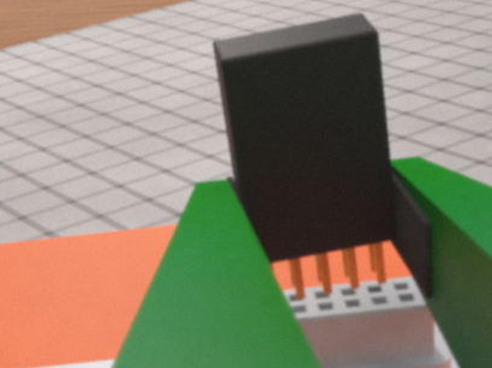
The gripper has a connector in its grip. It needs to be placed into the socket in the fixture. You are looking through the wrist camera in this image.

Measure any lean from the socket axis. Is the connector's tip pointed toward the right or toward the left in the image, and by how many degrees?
Toward the right, 3°

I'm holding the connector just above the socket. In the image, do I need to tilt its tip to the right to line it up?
No

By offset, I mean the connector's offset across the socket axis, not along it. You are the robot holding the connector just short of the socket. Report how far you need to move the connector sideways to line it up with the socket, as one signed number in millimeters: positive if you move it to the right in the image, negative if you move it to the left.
+3.2 mm

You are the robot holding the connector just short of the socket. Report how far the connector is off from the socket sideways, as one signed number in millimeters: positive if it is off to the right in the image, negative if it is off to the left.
-3.2 mm

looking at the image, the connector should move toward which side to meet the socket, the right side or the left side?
the right side

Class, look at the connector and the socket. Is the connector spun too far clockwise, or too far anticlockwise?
anticlockwise

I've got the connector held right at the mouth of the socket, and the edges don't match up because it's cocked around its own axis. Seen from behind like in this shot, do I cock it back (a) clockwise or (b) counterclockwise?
a

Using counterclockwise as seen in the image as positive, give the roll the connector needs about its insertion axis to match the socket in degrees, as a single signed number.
-3

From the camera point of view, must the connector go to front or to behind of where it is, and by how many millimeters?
To behind, 2.1 mm

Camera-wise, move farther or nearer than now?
Farther

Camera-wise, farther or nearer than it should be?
Nearer

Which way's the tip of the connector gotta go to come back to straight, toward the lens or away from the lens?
Toward
